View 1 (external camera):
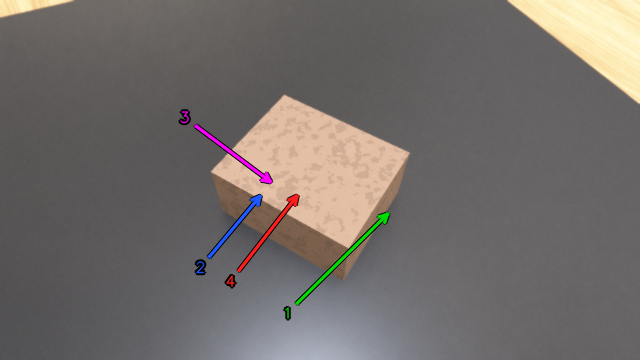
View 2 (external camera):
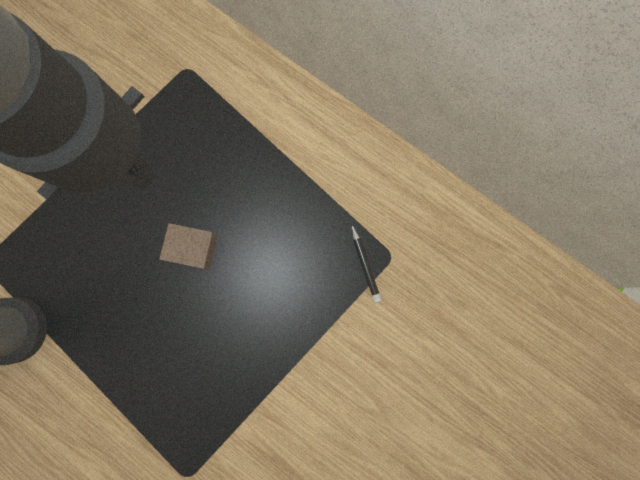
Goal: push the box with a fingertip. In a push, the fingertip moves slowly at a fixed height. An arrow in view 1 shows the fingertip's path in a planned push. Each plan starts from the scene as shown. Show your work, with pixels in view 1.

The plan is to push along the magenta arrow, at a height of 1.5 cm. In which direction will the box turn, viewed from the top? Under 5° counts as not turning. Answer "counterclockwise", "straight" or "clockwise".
Center of mass: (312, 183)
Path: (195, 126) to (270, 181)
Looking along the push, its line passes 1.1 cm right of the center of mass.
Pushing on the right turns it counterclockwise.
Answer: counterclockwise

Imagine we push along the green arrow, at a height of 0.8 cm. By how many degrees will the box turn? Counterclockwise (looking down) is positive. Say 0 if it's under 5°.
Center of mass: (312, 183)
Path: (297, 303) to (387, 214)
Looking along the push, its line passes 3.1 cm right of the center of mass.
Pushing on the right turns it counterclockwise.
Answer: 49
